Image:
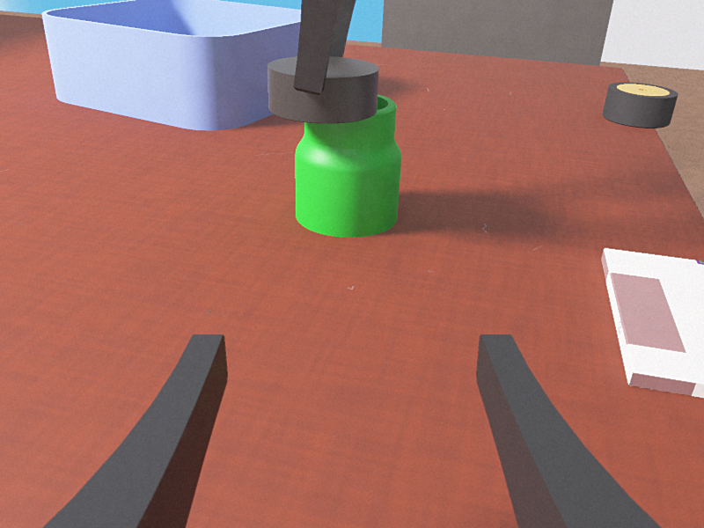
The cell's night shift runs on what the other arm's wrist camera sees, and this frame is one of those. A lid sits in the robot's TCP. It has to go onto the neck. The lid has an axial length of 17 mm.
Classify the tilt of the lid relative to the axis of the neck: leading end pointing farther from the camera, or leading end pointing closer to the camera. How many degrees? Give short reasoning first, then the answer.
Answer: If it were straight, the lid would be seen about 75° from end-on
It's seen about 76° from end-on
Its back end leans 76 - 75 = 1° farther from the camera, so its leading end points closer to the camera
So: 1° closer
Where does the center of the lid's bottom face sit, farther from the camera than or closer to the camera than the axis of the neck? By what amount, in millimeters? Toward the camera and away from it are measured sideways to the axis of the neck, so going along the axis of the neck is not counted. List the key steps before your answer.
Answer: Leading end at [322, 109], neck at [350, 101]
Gap along the axis ≈ 0.5 mm
Pushed straight on, it lands at [322, 110]
Its miss has a component of 9.7 px closer to the camera
Scale that way ≈ 0.64 px/mm
Offset = 9.7 / 0.64 = 15.2 mm
So: 15.2 mm closer
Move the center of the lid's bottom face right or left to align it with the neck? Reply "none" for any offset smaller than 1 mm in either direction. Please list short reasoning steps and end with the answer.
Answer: Leading end at [322, 109], neck at [350, 101]
Gap along the axis ≈ 0.5 mm
Pushed straight on, it lands at [322, 110]
Its miss has a component of 27.5 px left
Scale that way ≈ 2.43 px/mm
Offset = 27.5 / 2.43 = 11.3 mm
So: right
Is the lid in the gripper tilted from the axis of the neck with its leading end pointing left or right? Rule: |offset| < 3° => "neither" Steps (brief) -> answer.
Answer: Leading end at [322, 109]
10 mm back along its center line: [323, 83]
If it were straight, that would be at [323, 84]
The difference has a component of 0.1 px left
At about 2.55 px/mm, that's 0.1 / 2.55 = 0.0 mm
Its back end leans asin(0.0 / 10) = 0° that way
So: neither
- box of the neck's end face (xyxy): [306, 91, 394, 113]
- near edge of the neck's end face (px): [351, 113]
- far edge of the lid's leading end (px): [324, 96]
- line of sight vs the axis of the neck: 76°
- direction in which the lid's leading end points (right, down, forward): [-0.03, 0.89, 0.46]
